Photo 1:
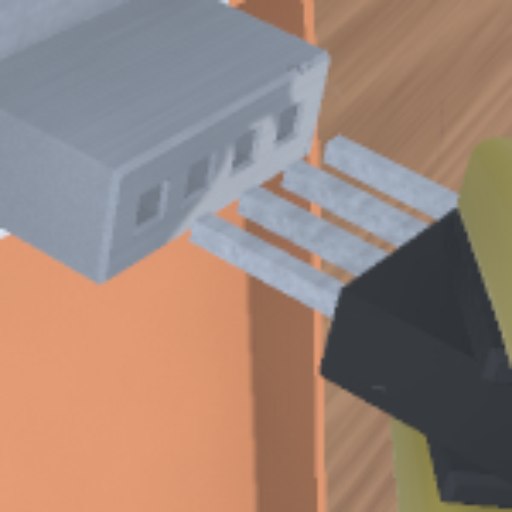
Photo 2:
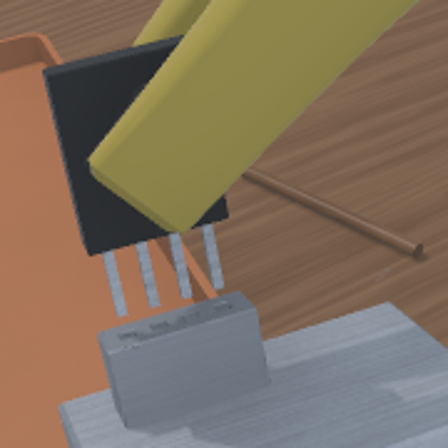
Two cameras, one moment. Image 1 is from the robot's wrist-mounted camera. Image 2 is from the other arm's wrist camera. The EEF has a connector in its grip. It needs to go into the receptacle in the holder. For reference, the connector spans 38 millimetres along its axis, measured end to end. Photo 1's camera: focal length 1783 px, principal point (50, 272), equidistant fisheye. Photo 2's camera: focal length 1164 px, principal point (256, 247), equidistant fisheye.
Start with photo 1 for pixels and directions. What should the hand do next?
Roll the connector 2.3° anticlockwise, as seen from its tail end. Then slide it straight in.
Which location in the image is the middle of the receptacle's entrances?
(224, 164)
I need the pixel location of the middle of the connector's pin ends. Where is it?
(268, 185)
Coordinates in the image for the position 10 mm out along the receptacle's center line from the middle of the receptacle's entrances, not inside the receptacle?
(353, 231)
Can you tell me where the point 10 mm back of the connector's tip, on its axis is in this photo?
(401, 254)
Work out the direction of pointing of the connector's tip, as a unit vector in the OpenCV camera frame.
[-0.76, -0.44, 0.48]
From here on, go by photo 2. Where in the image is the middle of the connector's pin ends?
(170, 300)
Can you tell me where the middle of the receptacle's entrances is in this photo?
(175, 320)
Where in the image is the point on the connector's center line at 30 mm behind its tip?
(129, 110)
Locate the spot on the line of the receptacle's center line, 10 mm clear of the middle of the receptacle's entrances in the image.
(162, 260)
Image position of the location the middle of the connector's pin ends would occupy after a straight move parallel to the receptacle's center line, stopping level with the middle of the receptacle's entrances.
(174, 320)
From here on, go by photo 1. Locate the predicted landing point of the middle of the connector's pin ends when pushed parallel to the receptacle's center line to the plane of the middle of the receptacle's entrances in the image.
(225, 162)
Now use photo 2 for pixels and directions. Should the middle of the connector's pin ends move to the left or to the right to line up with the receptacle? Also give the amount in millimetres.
0 mm
